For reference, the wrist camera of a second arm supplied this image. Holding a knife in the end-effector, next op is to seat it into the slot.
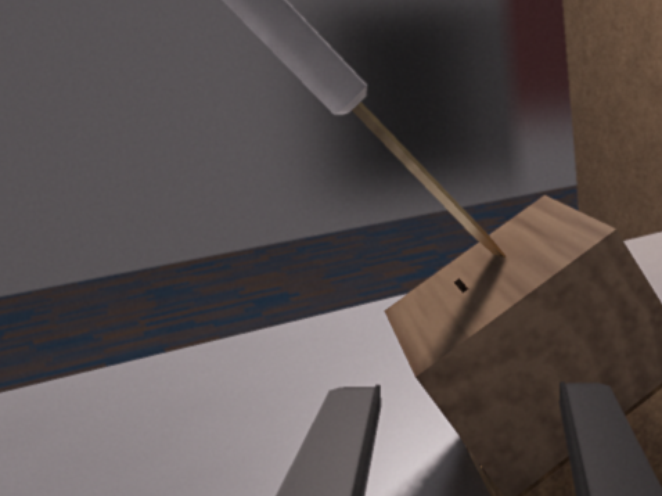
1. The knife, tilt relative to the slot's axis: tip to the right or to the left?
right
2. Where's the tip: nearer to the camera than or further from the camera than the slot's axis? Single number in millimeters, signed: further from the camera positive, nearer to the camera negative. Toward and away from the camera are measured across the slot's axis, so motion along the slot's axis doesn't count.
+2
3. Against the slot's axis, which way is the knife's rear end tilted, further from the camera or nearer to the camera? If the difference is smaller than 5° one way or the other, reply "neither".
neither
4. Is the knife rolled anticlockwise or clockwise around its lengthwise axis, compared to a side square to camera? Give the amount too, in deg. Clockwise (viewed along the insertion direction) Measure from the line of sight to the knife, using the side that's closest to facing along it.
anticlockwise, 11.1°
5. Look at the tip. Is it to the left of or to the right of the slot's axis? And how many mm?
right, 15 mm
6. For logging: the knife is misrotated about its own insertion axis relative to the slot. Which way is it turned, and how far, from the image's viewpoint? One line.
counterclockwise 8.9 degrees
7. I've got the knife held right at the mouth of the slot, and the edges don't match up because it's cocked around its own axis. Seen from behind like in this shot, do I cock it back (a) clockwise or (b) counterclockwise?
a
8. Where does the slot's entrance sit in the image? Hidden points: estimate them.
(461, 285)
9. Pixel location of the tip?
(499, 255)
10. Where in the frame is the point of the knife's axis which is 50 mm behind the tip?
(386, 137)
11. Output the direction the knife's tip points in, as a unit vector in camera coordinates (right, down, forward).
[0.65, 0.70, 0.30]
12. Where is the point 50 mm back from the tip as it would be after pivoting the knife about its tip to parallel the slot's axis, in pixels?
(408, 119)
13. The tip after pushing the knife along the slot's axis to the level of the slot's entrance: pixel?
(500, 256)
